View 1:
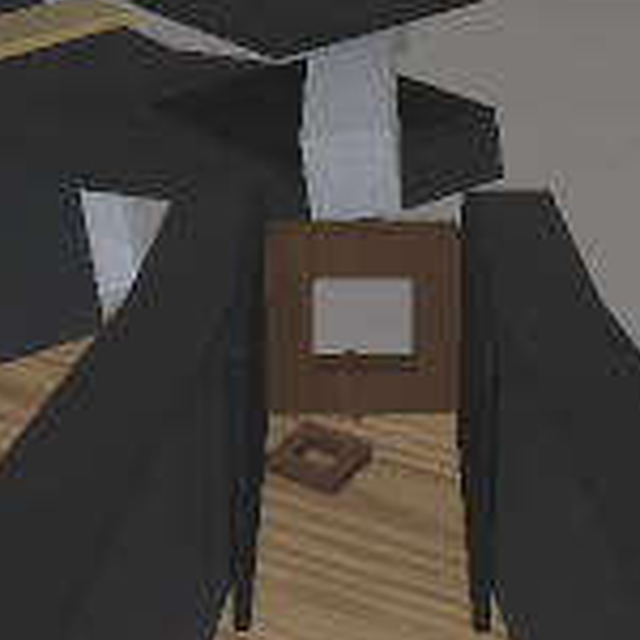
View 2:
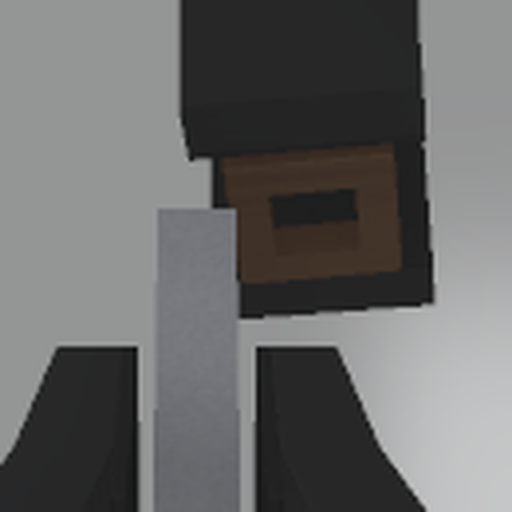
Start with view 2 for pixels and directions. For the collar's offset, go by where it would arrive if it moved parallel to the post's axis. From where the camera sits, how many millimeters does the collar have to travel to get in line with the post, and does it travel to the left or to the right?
12 mm, to the left
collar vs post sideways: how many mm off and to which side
12 mm, right
